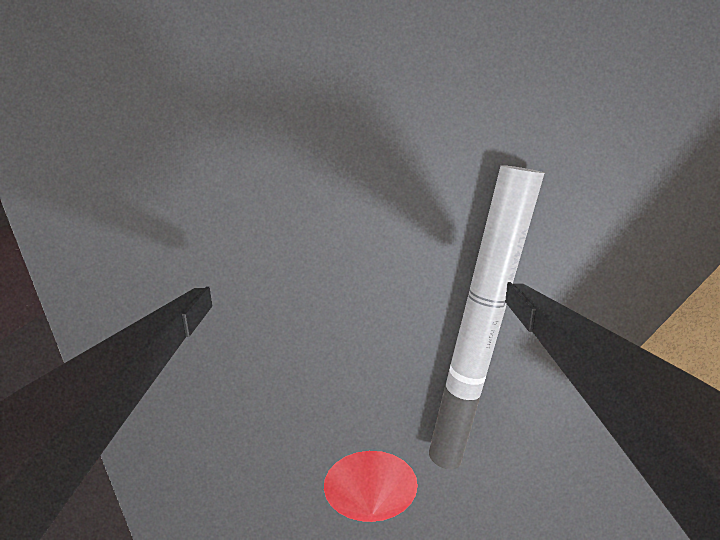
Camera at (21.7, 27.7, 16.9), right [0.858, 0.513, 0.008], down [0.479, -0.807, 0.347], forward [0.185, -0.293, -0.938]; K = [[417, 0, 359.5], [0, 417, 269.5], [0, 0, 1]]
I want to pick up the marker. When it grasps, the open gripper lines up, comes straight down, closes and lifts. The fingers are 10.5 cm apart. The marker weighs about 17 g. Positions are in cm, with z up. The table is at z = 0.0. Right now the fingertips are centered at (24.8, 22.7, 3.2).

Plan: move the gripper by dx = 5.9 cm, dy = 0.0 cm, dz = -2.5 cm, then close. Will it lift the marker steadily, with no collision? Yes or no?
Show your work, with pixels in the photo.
Open fingertips: (354, 337) and (593, 333)
Their height above the table: 0.8 cm
Way in: clear.
The fingers overlap it by 0.9 cm from their tips.
Width at the pads: 1.6 cm
Once gripped, the pads press on it about 10° from head-on.
Weight: about 17 g
Center of mass: (478, 332), 0.2 cm horizontally from the middle of where it's gripped
The pads can hold that.
Answer: Yes

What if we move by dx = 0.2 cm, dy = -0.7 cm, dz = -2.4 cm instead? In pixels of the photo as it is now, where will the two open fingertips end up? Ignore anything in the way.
(226, 288) and (478, 284)

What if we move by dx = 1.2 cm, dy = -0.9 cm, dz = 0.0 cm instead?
(231, 331) and (516, 327)

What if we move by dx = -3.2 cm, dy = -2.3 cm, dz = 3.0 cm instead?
(42, 348) and (404, 342)
